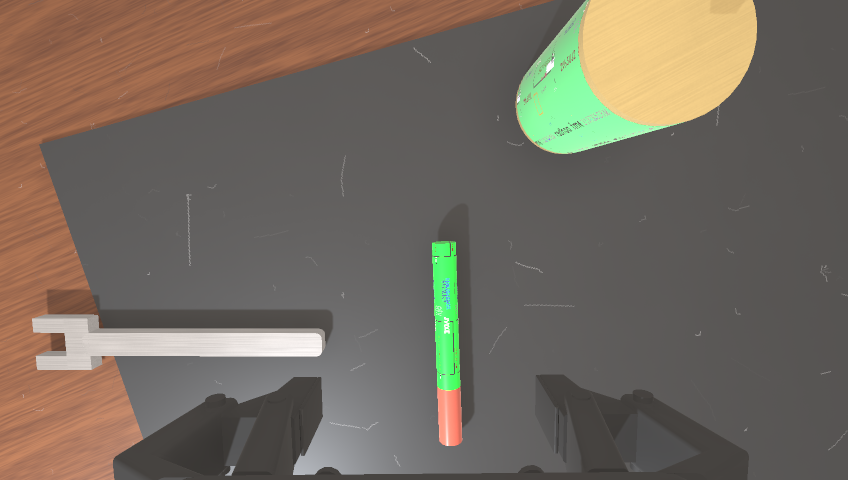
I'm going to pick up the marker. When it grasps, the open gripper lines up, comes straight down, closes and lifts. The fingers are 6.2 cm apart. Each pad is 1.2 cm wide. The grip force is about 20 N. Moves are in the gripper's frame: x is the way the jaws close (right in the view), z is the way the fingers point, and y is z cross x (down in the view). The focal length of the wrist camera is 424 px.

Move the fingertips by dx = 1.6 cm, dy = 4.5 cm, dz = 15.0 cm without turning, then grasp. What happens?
The fingers miss it, and close on air.

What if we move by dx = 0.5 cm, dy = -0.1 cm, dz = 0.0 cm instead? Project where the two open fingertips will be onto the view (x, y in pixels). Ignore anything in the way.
(338, 394) and (551, 392)

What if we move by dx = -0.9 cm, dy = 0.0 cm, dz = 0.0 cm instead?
(289, 397) and (502, 395)
